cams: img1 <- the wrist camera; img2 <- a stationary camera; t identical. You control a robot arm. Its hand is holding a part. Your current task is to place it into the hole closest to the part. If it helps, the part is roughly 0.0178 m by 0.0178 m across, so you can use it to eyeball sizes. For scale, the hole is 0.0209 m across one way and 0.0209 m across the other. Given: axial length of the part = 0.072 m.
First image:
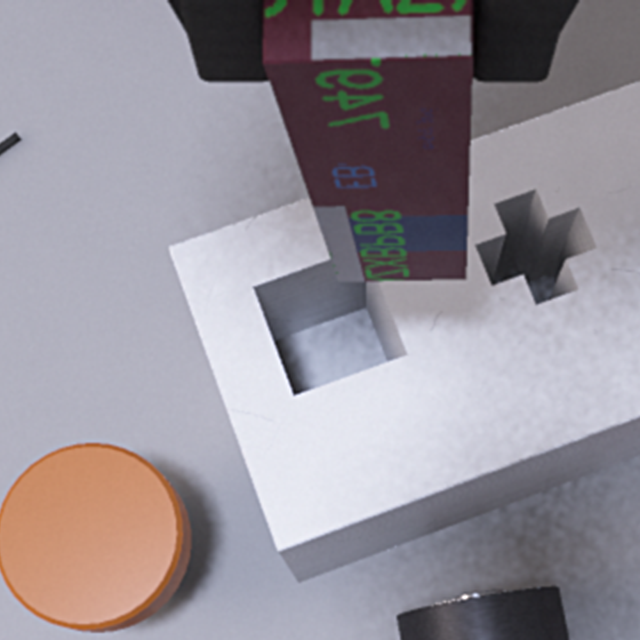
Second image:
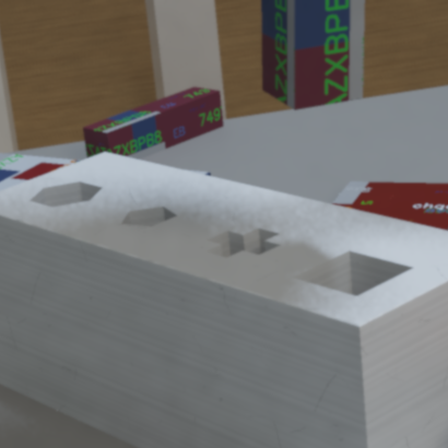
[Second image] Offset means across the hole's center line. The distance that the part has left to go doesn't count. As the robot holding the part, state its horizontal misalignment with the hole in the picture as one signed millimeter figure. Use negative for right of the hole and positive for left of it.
+6.8 mm
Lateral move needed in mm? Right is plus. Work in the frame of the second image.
6.8 mm
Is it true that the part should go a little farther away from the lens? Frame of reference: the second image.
No
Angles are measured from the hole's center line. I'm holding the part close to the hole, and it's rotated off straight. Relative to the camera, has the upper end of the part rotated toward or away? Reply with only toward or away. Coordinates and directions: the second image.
toward
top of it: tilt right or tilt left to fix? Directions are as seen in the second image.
left
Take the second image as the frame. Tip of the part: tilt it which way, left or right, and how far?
4° to the right
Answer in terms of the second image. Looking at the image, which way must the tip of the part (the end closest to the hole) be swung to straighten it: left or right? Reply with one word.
right
